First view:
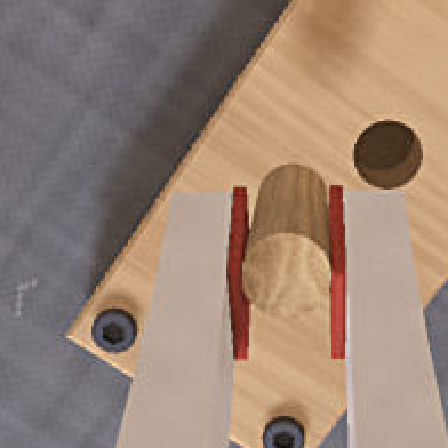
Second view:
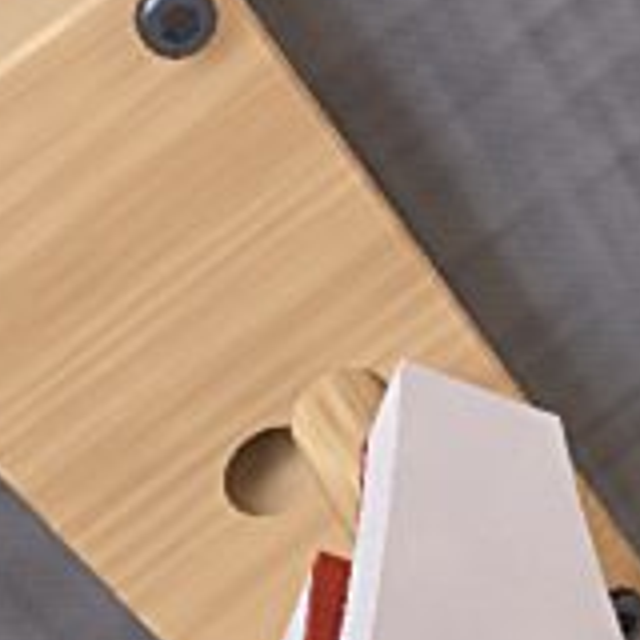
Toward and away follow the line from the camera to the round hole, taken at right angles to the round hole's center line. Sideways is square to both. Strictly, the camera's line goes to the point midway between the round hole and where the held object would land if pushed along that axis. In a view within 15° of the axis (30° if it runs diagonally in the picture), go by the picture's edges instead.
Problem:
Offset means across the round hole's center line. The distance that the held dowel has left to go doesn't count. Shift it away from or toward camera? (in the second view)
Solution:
Away
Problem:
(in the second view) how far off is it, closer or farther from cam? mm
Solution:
closer, 11 mm
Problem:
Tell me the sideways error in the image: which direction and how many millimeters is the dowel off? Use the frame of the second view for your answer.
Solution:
Right, 8 mm
